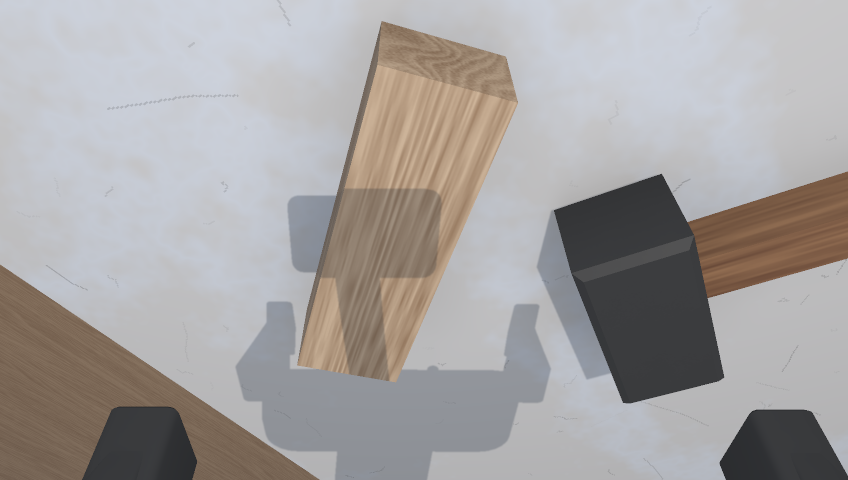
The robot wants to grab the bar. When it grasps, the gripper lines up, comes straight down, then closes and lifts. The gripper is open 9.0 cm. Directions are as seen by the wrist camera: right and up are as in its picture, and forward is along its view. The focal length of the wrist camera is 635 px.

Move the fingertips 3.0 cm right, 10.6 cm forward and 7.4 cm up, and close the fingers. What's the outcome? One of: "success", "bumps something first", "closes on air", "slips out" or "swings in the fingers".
bumps something first

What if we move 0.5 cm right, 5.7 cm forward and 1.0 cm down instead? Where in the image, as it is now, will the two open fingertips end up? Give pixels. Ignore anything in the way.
[293, 407] and [643, 408]

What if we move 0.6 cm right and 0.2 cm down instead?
[222, 445] and [765, 447]
